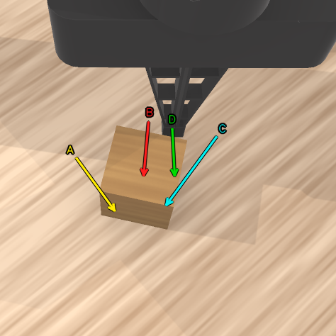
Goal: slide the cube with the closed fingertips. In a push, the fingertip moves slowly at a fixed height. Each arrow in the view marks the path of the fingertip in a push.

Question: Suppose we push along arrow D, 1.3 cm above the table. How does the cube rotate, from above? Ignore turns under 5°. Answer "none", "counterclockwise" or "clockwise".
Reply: clockwise
